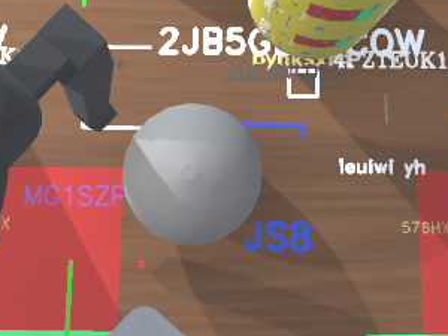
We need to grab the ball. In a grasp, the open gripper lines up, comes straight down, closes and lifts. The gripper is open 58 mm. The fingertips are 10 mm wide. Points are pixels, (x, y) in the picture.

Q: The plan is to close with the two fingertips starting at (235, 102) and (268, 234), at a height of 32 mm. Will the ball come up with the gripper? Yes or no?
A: No
